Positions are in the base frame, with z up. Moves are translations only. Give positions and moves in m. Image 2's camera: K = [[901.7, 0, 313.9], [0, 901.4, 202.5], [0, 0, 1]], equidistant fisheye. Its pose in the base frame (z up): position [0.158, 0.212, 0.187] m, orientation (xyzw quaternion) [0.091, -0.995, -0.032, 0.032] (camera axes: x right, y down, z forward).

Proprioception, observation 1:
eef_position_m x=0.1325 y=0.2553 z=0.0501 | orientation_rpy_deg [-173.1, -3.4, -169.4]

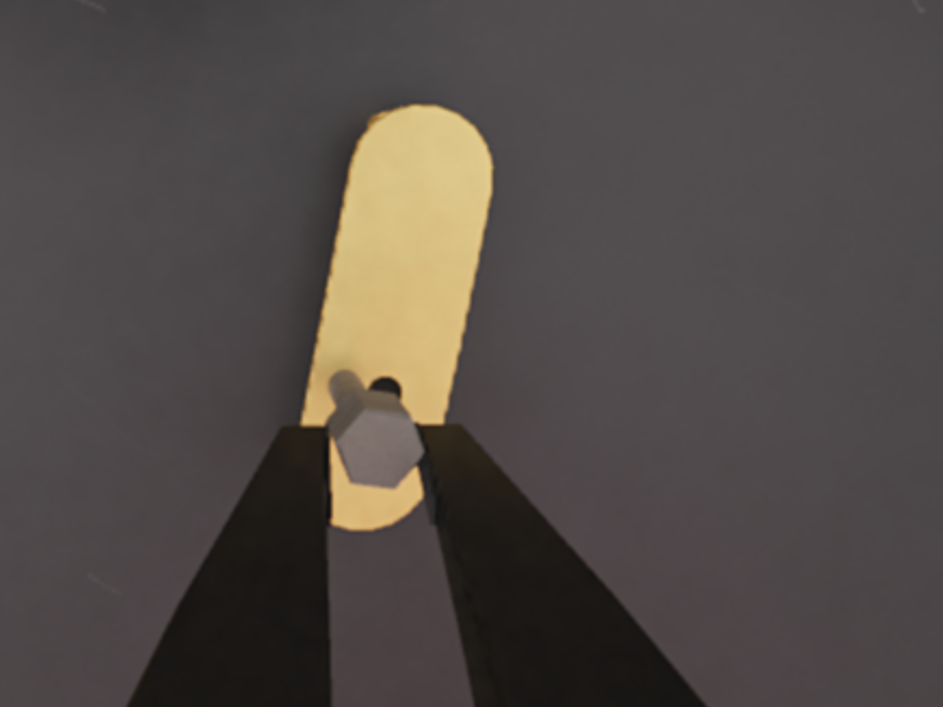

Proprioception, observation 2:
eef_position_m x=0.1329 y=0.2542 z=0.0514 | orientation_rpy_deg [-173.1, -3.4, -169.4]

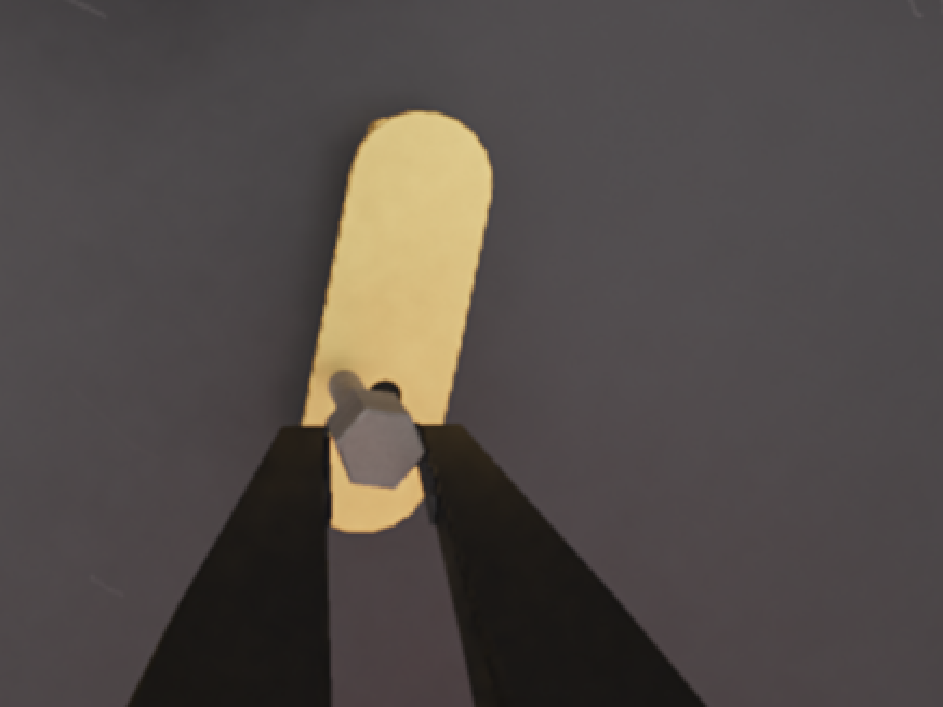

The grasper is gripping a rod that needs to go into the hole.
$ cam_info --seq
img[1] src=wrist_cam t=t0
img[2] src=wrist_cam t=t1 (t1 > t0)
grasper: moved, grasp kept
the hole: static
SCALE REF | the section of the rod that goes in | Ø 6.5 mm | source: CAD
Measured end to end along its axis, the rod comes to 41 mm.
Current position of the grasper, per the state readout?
x=0.1329 y=0.2542 z=0.0514
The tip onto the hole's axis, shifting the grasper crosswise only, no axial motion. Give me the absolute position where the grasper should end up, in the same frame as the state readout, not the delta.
x=0.1242 y=0.2561 z=0.0514
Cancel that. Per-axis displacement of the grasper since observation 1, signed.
x=0.0004 y=-0.0011 z=0.0013
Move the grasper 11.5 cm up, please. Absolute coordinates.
x=0.1329 y=0.2542 z=0.1664
